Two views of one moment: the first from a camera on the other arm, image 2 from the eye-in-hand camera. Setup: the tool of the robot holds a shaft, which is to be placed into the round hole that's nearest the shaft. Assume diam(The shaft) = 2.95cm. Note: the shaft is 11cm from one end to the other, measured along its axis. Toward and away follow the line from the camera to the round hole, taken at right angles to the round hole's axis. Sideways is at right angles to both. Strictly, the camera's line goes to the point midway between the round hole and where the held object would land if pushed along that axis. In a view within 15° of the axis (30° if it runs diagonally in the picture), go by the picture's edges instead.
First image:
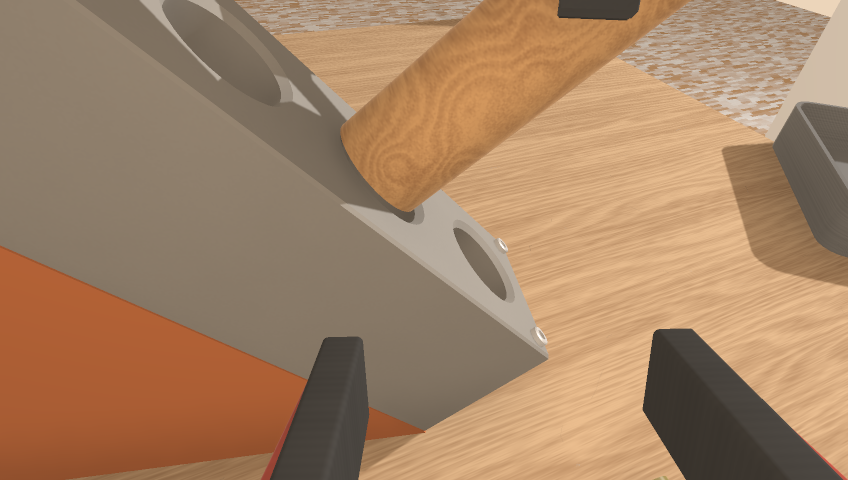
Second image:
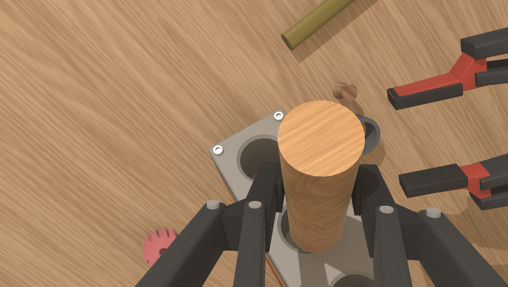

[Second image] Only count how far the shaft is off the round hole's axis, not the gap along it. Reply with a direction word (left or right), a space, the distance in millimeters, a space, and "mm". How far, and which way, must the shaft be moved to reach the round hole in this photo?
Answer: left 5 mm

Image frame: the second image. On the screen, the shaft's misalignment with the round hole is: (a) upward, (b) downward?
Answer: (b) downward

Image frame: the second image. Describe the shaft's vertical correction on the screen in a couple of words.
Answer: Move it up

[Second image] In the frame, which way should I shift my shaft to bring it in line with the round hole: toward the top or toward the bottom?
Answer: top
